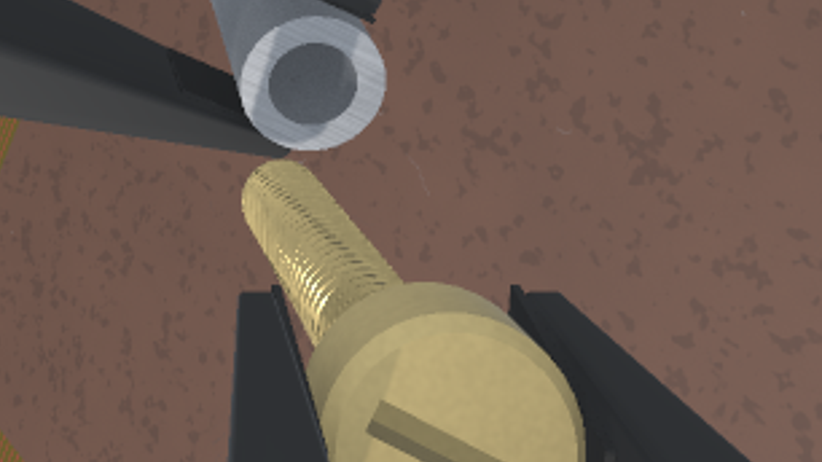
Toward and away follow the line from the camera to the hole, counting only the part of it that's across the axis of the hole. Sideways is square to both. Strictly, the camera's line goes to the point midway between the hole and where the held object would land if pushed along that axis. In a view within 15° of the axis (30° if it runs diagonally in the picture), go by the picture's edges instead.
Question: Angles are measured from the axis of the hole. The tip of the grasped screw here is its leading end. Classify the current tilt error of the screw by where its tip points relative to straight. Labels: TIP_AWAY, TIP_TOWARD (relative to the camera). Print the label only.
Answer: TIP_AWAY
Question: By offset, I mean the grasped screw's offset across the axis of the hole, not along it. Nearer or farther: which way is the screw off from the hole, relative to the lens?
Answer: Farther
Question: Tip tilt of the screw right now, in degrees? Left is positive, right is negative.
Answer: +6.3°
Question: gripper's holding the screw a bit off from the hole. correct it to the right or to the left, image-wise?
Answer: to the right
